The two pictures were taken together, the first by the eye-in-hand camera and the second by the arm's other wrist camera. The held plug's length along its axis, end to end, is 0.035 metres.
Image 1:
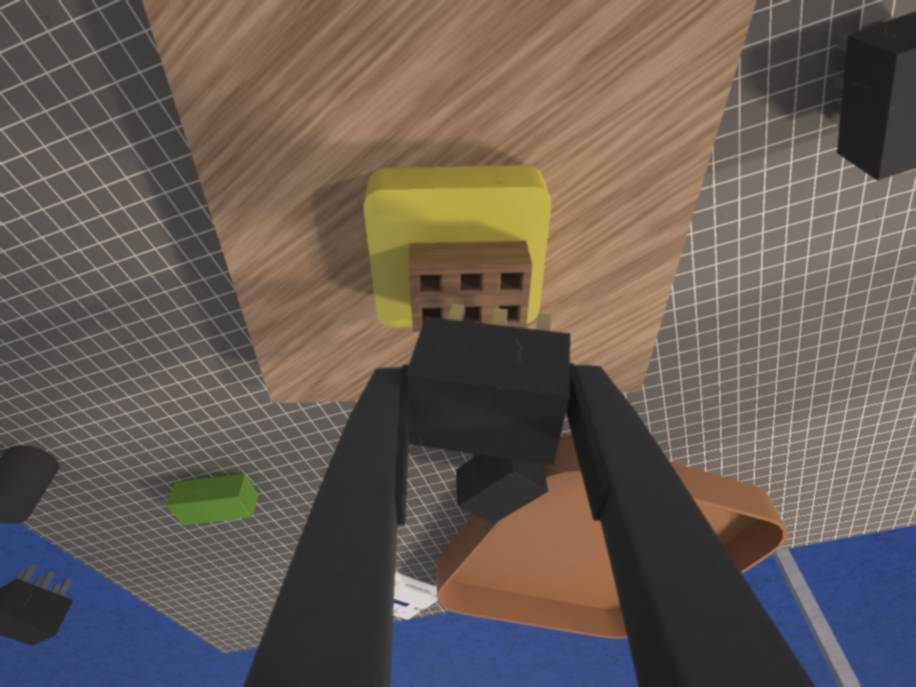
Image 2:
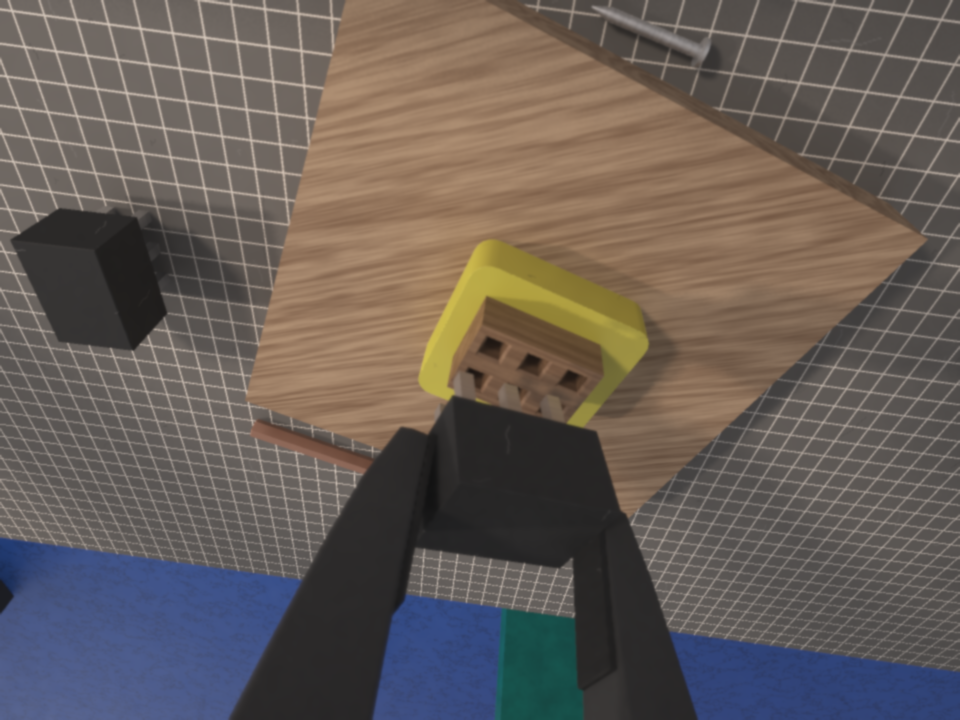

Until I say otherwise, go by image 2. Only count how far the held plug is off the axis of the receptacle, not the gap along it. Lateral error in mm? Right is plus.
-6.6 mm
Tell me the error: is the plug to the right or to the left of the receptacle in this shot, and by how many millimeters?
To the left, 6.6 millimeters
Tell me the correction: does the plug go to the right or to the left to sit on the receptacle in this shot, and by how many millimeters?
To the right, 6.6 millimeters
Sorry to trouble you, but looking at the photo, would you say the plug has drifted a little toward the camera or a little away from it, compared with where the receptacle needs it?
toward
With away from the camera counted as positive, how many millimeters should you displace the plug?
3.8 mm
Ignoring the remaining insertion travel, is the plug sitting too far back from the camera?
No.
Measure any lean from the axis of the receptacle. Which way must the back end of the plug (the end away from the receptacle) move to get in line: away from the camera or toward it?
Toward it
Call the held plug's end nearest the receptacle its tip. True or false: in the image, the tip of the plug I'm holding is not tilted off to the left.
False
